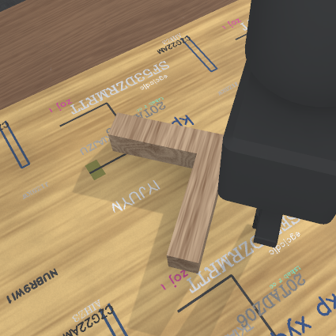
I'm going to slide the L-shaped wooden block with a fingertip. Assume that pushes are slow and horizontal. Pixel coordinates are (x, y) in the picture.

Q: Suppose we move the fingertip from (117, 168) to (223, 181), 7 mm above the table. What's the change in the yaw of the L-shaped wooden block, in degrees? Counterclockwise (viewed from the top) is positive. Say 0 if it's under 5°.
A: 0
